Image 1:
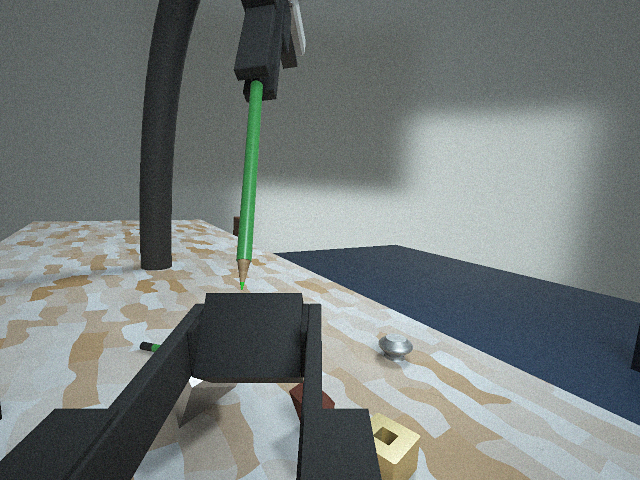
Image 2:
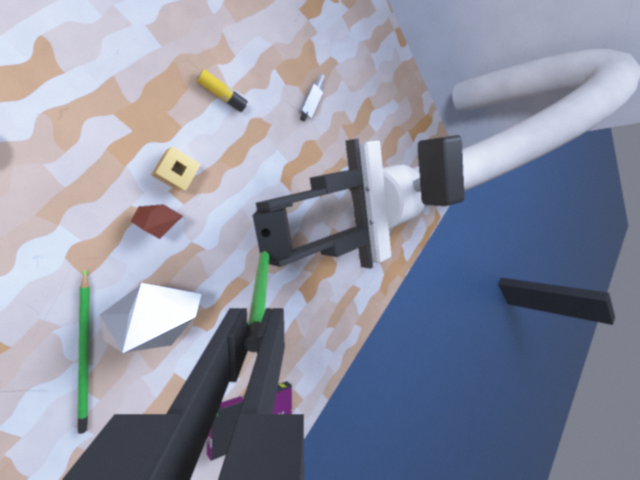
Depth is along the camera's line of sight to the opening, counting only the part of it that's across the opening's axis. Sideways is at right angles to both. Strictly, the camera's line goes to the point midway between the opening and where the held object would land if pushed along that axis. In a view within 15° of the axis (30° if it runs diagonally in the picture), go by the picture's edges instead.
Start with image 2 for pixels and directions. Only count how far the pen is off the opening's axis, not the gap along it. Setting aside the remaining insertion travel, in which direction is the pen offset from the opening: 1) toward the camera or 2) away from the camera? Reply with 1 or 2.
2
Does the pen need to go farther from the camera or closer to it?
Closer to the camera, by 12 mm.
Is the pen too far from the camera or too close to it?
Too far from the camera, by 12 mm.
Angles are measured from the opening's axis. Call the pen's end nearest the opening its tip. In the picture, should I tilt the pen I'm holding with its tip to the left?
No
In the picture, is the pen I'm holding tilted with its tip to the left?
Yes
